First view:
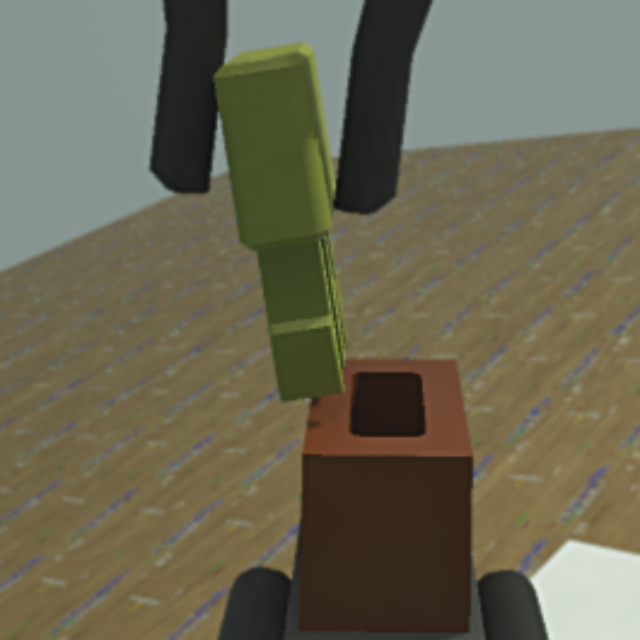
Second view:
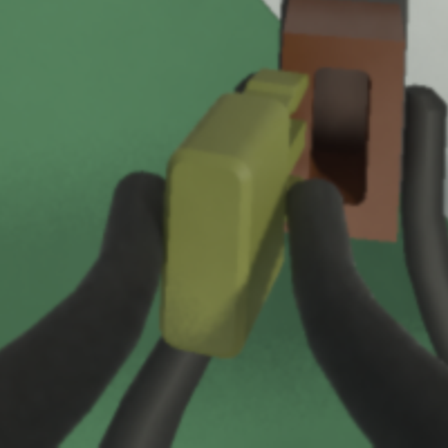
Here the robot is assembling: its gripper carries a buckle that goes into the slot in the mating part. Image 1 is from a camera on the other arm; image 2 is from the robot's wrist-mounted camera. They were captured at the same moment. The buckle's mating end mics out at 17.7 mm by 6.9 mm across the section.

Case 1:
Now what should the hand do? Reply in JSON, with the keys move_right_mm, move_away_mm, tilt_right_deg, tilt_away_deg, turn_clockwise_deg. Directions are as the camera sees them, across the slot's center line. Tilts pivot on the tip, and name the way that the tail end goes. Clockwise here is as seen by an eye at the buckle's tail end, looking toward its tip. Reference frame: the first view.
{"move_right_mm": 8.1, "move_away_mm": -1.7, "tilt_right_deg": 10, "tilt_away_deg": -1, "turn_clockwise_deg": 0}
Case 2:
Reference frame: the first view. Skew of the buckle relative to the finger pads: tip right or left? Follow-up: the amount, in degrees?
right, 16°
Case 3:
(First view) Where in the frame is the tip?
(316, 371)
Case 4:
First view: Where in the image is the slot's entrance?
(387, 402)
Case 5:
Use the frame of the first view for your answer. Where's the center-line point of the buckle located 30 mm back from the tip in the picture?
(274, 111)
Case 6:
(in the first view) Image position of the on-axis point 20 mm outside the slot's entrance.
(390, 225)
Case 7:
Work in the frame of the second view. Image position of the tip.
(281, 128)
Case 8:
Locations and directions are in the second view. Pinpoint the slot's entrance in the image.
(339, 136)
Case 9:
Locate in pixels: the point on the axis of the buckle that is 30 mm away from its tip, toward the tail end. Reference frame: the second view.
(220, 228)
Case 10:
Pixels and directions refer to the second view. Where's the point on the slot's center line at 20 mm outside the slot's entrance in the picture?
(338, 203)
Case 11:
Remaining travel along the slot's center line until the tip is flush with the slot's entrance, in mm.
3 mm
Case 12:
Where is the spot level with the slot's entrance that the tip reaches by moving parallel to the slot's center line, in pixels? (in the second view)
(283, 120)
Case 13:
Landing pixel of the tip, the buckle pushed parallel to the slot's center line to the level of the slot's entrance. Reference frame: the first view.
(315, 395)
